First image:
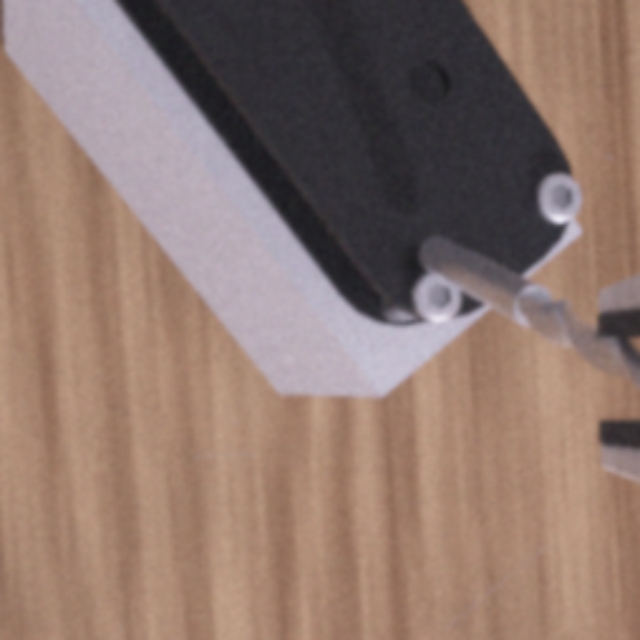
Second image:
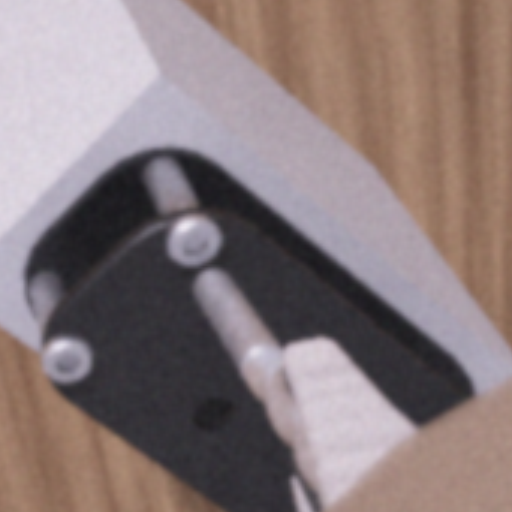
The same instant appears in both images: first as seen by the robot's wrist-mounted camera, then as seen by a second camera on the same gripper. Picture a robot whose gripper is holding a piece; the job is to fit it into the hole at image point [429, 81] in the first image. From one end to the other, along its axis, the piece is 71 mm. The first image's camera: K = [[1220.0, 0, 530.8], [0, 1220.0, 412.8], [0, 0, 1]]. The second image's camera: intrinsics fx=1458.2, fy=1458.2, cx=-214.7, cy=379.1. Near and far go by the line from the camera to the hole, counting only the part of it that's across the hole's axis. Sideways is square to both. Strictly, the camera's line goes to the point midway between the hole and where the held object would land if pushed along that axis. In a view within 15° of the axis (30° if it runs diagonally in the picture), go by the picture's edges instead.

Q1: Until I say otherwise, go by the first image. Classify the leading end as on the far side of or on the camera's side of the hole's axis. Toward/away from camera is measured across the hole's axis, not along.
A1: Camera's side
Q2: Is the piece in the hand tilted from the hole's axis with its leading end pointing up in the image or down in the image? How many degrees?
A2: 15° up
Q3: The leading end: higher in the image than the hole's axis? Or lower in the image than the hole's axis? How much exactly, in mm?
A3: 20 mm lower
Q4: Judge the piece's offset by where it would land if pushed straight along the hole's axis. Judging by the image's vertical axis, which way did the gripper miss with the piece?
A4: Down
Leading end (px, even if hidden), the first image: [435, 253]
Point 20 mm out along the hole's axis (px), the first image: [482, 43]
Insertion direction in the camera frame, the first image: [-0.39, -0.02, 0.92]
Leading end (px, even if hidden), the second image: [212, 286]
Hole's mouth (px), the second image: [213, 414]
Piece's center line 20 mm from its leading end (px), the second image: [243, 334]
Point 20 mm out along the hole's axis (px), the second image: [252, 507]
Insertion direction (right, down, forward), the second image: [0.00, -0.56, 0.83]
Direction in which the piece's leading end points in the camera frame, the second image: [0.10, -0.33, 0.94]
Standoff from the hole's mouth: 4 mm
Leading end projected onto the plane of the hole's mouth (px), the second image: [204, 270]
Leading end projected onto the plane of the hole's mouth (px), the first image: [425, 256]
